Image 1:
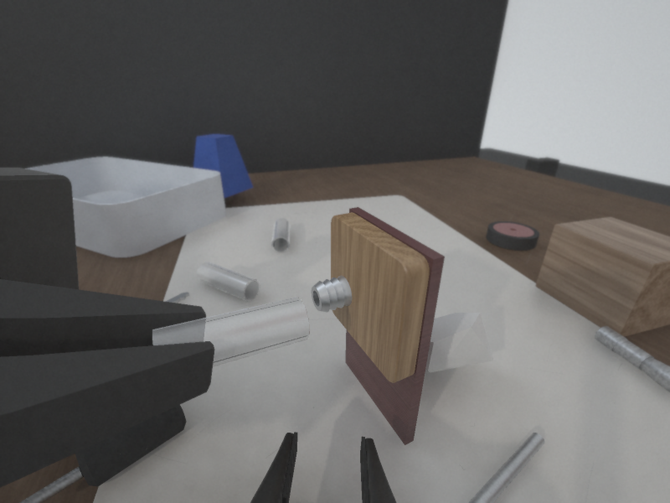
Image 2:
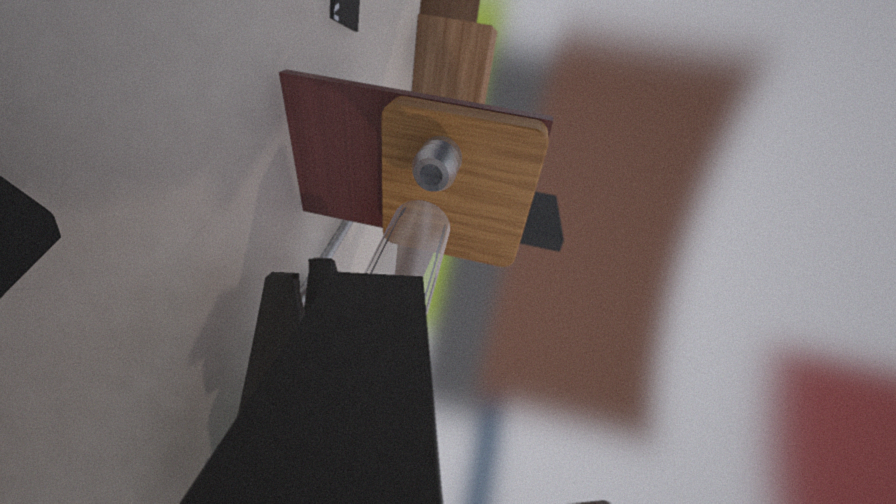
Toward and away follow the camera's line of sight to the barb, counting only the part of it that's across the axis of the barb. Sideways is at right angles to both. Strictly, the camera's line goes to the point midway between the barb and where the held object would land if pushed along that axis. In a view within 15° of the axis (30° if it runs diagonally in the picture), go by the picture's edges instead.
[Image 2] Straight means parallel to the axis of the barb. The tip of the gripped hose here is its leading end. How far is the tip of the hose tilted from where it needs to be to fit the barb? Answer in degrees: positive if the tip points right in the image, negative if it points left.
-3°
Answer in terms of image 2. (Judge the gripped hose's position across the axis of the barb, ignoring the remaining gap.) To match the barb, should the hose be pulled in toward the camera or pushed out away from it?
Pulled in
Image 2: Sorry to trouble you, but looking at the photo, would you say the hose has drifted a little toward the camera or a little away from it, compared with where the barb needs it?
away
